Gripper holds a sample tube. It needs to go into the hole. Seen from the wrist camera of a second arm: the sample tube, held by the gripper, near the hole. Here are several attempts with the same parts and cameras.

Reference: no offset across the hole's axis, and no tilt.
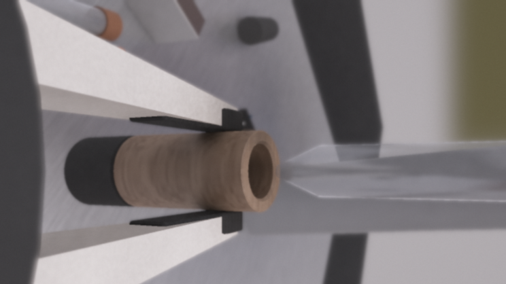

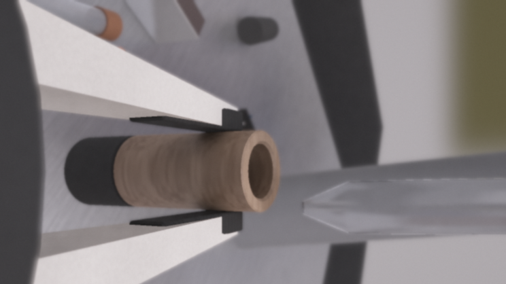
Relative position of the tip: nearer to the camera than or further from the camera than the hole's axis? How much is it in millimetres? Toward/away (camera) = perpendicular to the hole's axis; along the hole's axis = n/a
Nearer, 0.3 mm

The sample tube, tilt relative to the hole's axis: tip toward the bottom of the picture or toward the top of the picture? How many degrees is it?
Down, 2°

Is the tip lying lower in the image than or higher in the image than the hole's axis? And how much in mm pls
Lower, 9.3 mm

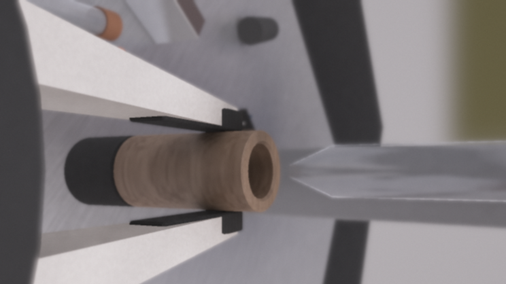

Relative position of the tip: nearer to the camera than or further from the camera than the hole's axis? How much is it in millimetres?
0.0 mm

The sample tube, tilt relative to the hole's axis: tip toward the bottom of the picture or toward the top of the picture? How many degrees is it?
0°

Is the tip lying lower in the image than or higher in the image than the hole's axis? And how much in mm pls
0.0 mm

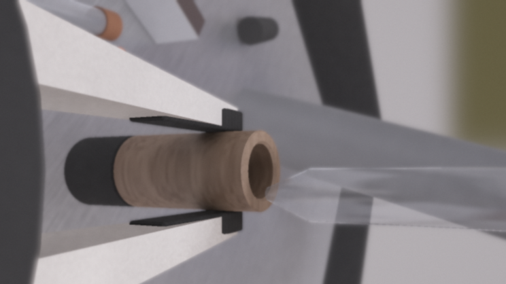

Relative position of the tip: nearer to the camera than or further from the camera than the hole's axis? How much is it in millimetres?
Nearer, 4.4 mm

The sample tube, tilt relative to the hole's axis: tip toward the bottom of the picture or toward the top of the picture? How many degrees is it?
0°

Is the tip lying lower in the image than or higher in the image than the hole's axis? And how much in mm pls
Lower, 5.9 mm

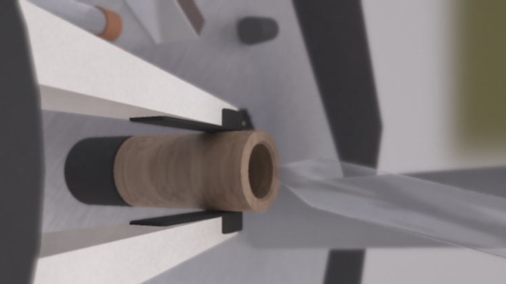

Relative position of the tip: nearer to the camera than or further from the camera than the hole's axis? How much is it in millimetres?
Further, 3.5 mm

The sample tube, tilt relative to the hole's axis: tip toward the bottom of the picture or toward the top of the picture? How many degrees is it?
Up, 13°

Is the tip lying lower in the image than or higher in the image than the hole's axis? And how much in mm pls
Lower, 0.2 mm

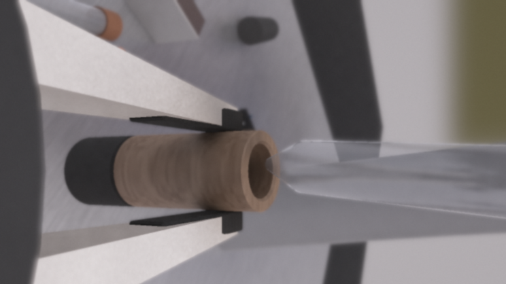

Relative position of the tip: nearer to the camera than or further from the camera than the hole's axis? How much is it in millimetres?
Nearer, 0.3 mm

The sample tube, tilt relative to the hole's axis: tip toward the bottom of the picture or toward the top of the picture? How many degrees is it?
Up, 3°

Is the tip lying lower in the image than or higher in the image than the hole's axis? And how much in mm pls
Higher, 1.9 mm

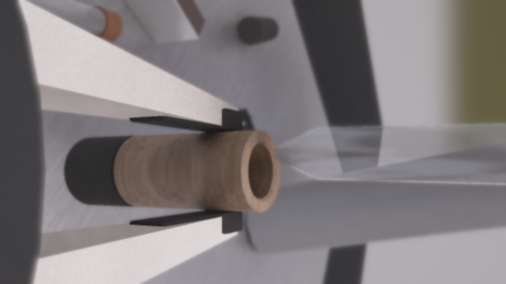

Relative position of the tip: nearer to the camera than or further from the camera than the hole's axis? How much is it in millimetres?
Nearer, 0.3 mm

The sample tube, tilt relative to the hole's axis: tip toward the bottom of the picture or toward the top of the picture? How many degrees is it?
Up, 1°

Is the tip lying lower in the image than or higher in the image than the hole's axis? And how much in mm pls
Higher, 4.7 mm

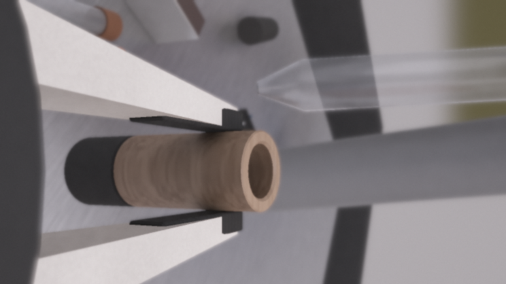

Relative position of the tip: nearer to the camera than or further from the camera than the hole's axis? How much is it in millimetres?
Nearer, 2.1 mm

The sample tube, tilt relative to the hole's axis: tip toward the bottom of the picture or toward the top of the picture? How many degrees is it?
Down, 1°

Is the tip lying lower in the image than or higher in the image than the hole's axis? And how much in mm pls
Higher, 21.6 mm
